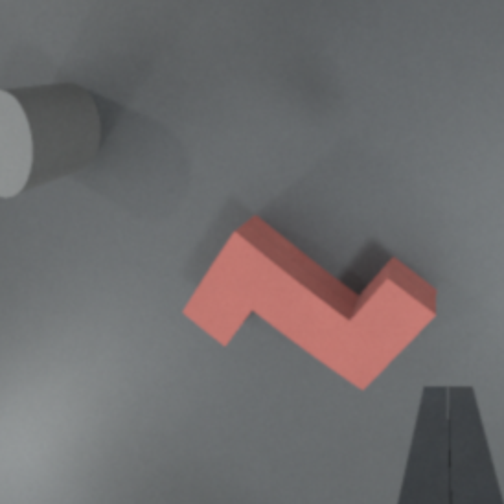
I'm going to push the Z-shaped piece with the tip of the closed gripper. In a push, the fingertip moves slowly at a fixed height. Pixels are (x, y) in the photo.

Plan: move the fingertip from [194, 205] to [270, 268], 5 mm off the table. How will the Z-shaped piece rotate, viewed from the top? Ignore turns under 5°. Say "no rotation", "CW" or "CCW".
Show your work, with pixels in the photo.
In the photo, it goes mostly right.
The center of mass is at [306, 302]. Projected to the push's height, it's at [310, 296].
The push's line passes through the center of mass.
Pushing right, through the center of mass, slides it with almost no turn.
Answer: no rotation
